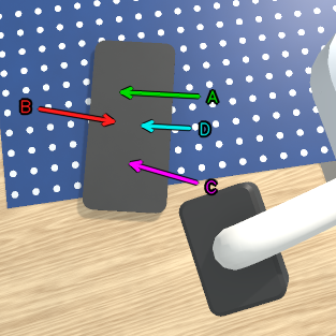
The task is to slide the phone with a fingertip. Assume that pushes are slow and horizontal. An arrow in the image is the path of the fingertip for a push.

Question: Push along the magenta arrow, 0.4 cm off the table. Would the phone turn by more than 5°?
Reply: Yes
